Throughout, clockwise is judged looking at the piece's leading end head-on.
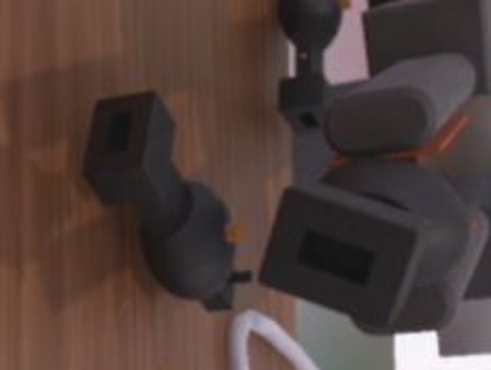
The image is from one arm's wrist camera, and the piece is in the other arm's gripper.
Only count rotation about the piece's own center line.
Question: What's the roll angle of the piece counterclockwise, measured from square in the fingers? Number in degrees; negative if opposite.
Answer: -25
